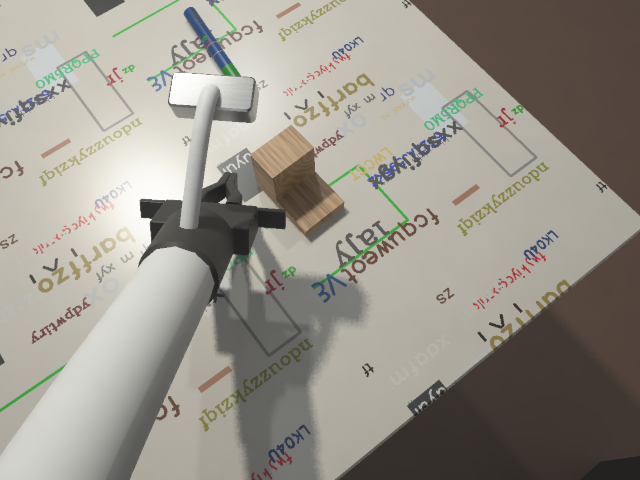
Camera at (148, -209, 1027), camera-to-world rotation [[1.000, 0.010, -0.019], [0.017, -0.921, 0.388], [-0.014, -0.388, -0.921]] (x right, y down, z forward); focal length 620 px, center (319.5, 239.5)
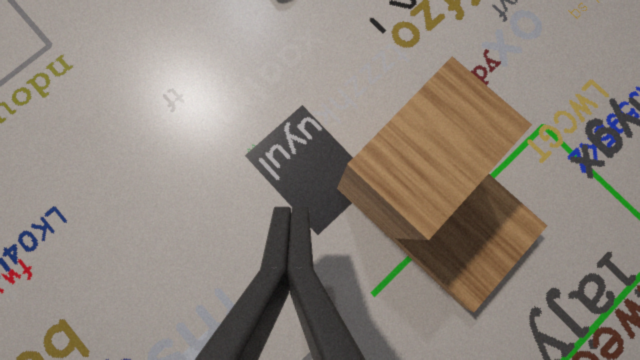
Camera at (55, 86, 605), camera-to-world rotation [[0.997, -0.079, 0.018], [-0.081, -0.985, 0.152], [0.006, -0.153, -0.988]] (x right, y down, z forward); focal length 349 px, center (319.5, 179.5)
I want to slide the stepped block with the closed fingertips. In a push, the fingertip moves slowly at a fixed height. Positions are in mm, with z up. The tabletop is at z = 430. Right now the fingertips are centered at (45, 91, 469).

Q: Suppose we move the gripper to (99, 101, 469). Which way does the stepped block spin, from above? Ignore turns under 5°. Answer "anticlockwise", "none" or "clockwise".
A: none
